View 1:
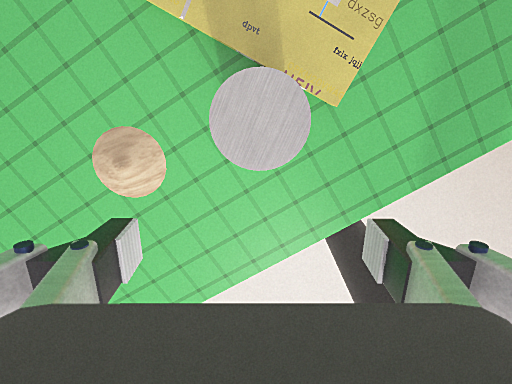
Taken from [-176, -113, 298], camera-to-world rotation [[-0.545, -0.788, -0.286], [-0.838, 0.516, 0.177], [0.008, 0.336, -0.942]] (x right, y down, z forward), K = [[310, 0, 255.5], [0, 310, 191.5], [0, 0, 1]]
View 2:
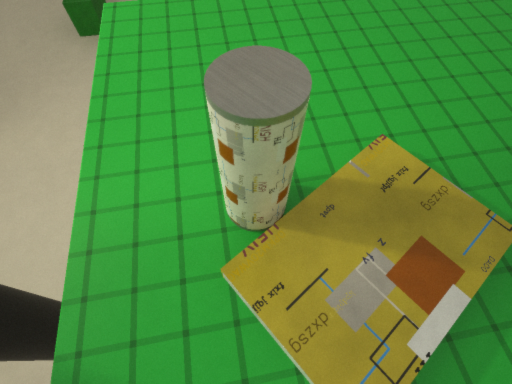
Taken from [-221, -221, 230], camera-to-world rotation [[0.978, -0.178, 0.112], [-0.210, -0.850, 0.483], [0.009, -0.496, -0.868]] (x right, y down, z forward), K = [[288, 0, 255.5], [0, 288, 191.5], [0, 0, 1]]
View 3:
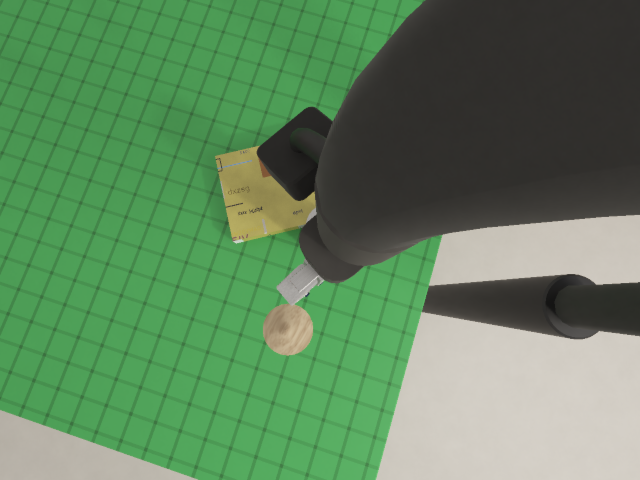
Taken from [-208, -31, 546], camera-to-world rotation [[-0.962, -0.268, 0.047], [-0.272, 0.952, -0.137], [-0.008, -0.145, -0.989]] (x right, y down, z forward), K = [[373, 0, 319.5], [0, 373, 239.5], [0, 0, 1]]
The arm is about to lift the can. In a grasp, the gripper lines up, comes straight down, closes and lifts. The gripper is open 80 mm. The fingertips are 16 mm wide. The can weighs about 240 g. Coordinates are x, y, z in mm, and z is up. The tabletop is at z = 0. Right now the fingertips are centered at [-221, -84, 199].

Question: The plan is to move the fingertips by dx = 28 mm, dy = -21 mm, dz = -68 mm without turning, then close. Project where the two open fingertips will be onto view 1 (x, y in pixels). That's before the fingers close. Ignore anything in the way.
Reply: [181, 117] and [333, 117]

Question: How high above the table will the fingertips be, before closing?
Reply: 131 mm

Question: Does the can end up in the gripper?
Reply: Yes

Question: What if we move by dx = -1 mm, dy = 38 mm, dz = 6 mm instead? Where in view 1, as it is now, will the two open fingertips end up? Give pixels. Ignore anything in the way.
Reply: [55, 299] and [276, 298]

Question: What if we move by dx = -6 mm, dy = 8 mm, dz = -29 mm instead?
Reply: [157, 227] and [332, 227]

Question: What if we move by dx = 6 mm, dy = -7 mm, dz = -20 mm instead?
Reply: [161, 196] and [356, 196]

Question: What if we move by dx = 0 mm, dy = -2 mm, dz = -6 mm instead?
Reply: [149, 228] and [362, 228]

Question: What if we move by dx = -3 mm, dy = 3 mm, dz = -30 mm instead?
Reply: [163, 214] and [339, 214]

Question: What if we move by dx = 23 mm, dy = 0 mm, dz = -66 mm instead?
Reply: [154, 147] and [303, 148]

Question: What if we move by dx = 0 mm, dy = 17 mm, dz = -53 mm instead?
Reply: [149, 206] and [301, 206]
